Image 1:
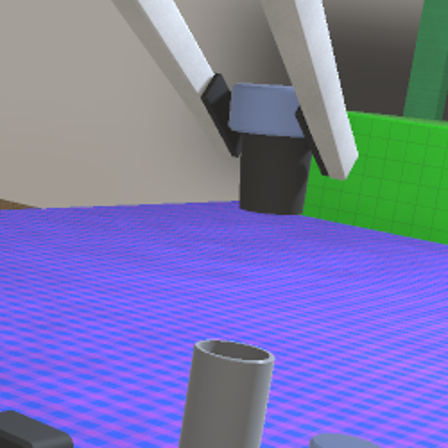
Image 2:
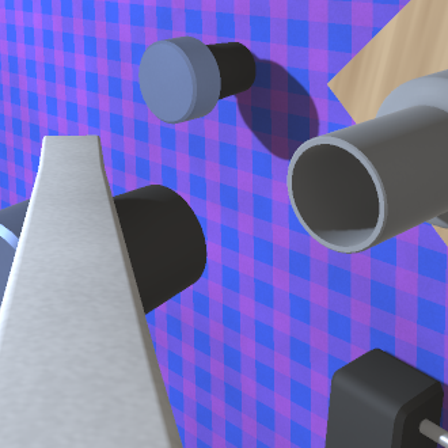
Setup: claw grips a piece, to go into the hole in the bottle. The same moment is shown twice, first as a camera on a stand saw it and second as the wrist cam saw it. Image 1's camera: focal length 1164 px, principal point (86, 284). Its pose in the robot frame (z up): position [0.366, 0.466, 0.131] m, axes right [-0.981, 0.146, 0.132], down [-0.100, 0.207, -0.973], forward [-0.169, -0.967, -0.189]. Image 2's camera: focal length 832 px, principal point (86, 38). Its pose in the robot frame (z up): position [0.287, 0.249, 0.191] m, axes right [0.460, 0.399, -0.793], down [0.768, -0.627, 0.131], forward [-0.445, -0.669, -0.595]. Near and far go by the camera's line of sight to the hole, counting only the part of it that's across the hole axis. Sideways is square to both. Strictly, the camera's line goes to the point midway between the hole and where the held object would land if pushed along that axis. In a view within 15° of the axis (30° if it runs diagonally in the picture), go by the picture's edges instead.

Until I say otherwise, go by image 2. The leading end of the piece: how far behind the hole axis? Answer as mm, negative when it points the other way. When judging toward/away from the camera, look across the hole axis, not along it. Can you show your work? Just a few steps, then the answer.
Image 2: tip at (166, 235), hole at (333, 195)
Image 1: tip at (270, 210), hole at (234, 350)
Let g be the gap along the axis, d the offset away from image 2's camera, and s the offset downward in image 2
s ≈ -4.1 mm
In image 2 it looks 29.8 mm out along the axis: 0.65 g + 0.76 d + 0.01 s = 29.8
In image 1 it looks 43.3 mm out along the axis: 0.97 g + 0.22 d - 0.01 s = 43.3
Solving: g = 44.3 mm, d = 1.4 mm
=> 1.4
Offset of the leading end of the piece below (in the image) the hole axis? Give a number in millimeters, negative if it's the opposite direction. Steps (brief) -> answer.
Tip at (166, 235), hole at (333, 195)
Gap along the axis ≈ 44.0 mm
Pushed straight in, it lands at (319, 179)
Its miss has a component of 20.0 px toward the top of the picture
Scale that way ≈ 4.92 px/mm
Offset = 20.0 / 4.92 = 4.1 mm
=> -4.1
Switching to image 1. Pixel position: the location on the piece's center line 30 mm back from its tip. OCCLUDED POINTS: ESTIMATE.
(280, 109)
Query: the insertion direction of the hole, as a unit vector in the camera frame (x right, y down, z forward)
[-0.13, 0.97, 0.19]
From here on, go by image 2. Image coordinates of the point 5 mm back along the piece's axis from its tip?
(147, 244)
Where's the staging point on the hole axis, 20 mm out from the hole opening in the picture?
(270, 220)
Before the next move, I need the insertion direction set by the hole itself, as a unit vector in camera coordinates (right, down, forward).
[0.79, -0.13, 0.59]
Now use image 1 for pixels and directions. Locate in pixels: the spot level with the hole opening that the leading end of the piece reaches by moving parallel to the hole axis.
(247, 351)
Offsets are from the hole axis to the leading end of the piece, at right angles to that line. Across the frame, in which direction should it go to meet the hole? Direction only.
left
